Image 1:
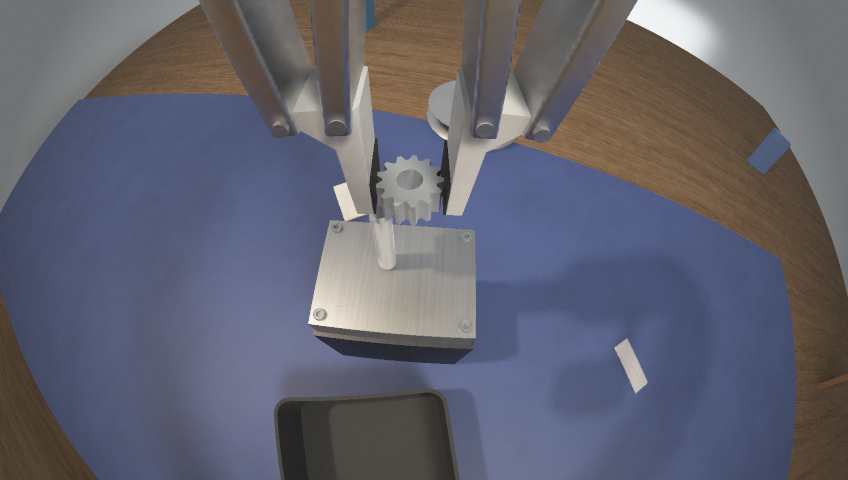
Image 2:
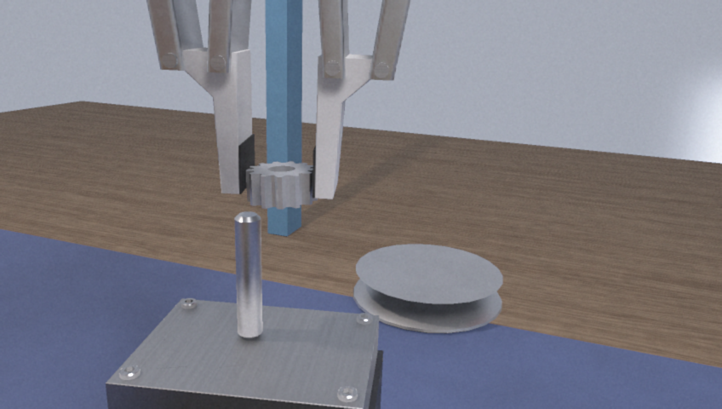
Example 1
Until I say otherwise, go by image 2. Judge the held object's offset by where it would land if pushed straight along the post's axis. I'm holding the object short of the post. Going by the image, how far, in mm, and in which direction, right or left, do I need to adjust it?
12.2 mm, left

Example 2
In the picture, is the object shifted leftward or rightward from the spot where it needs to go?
It's shifted rightward.

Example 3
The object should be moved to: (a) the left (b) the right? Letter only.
a

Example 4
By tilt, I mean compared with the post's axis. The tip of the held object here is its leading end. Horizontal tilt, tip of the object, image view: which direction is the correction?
Left

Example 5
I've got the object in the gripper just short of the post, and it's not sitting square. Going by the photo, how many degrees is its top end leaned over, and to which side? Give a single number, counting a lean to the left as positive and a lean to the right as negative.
2°

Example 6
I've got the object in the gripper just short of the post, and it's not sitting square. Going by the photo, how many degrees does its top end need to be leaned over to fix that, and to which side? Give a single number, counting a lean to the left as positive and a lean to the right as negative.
-2°
